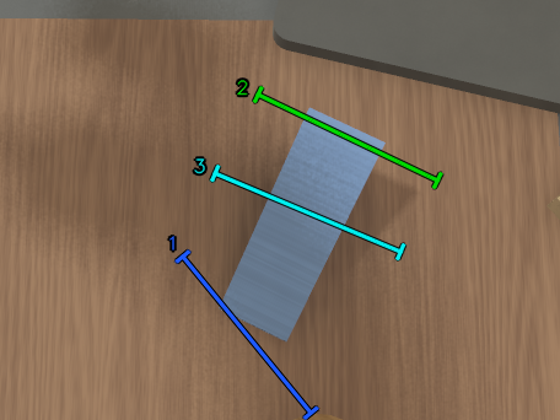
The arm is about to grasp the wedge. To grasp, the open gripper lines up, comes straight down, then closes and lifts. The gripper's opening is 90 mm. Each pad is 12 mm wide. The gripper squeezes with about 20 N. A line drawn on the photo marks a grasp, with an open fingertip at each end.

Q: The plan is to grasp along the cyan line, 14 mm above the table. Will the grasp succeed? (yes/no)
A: yes
